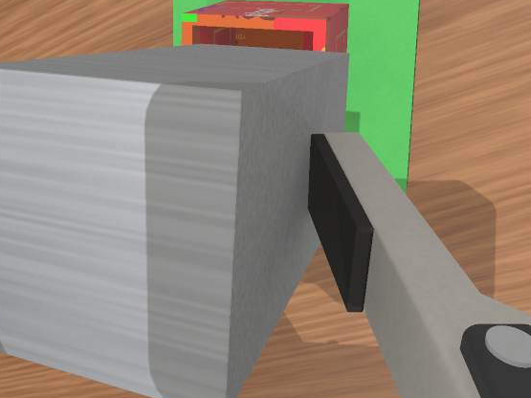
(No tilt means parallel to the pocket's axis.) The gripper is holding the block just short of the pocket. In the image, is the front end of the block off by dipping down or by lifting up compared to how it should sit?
down
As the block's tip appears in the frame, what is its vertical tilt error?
Tip tilted down
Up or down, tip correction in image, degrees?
Up 7°
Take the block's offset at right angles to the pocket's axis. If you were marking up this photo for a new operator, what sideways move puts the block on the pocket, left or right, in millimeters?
Left, 14 mm
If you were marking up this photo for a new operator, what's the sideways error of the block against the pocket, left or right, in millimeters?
Right, 14 mm
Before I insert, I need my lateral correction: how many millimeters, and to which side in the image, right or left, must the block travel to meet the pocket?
14 mm, left
